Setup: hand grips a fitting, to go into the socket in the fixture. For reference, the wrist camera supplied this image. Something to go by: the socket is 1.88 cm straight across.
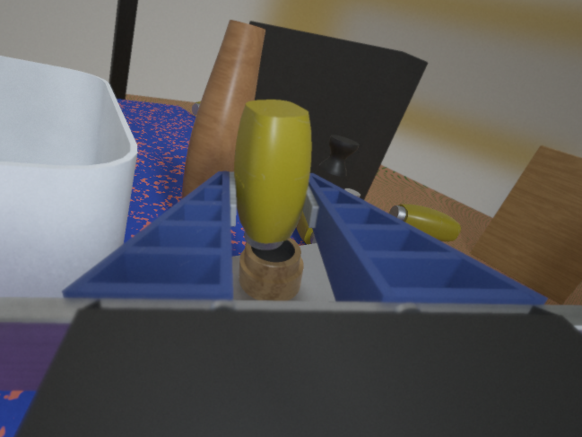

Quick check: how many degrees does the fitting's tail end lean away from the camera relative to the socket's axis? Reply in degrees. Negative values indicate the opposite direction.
0
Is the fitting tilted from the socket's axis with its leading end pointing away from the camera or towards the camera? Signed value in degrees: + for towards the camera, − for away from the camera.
0
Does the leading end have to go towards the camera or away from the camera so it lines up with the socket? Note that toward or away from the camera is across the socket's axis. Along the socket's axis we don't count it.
away
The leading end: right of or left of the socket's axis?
left
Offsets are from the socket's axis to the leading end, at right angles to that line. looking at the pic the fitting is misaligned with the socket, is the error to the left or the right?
to the left
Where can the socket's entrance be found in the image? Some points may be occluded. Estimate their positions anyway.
[272, 247]
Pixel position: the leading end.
[263, 238]
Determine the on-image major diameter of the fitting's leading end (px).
38 px
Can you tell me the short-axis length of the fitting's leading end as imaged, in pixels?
22 px
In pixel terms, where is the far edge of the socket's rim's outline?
[273, 235]
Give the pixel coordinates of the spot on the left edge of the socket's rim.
[251, 245]
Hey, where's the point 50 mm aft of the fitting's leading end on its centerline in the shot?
[274, 120]
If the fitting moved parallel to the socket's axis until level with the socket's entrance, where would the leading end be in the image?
[262, 254]
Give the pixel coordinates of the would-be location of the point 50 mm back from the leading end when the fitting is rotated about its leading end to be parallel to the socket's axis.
[274, 120]
